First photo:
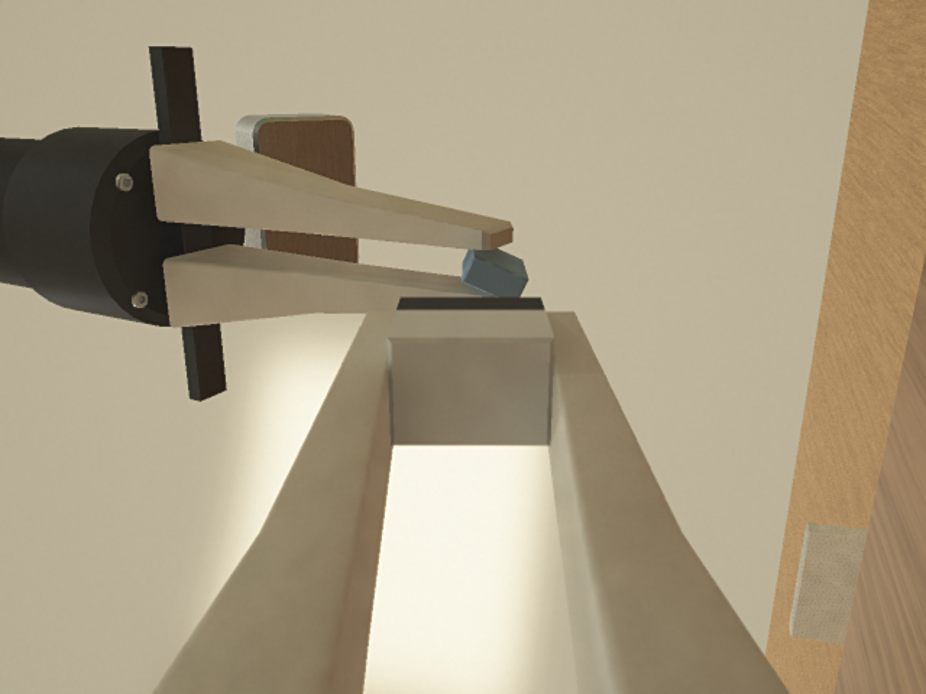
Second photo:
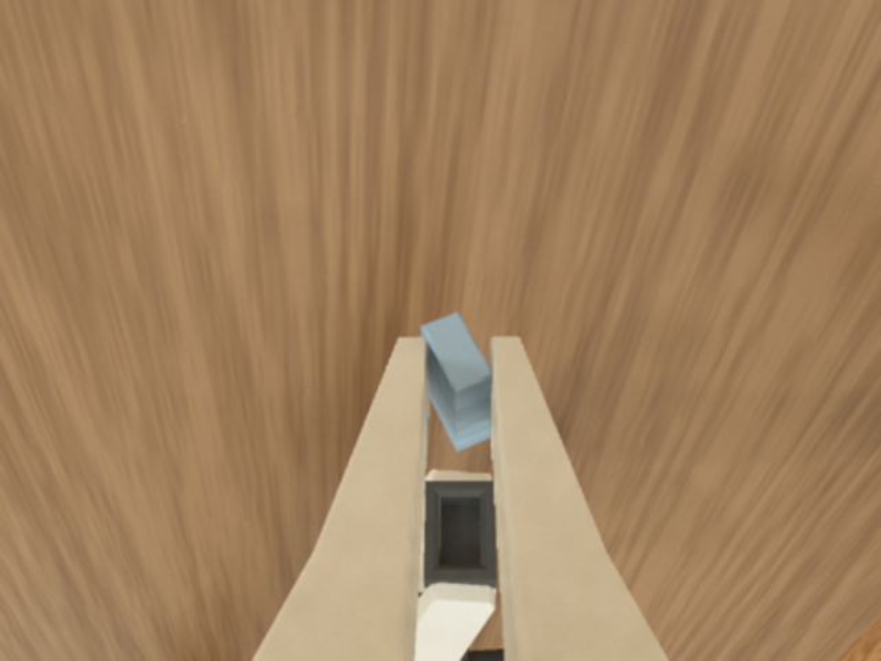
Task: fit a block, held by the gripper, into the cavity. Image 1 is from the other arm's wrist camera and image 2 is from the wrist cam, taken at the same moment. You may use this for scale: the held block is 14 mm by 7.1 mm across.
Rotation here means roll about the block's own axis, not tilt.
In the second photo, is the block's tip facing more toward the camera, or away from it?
away
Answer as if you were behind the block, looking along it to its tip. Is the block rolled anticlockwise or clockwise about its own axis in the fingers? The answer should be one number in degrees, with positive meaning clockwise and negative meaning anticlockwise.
-24.5
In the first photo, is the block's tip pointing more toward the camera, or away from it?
toward
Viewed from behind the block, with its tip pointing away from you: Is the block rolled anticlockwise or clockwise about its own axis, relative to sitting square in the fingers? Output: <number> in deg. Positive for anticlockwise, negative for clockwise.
24.5
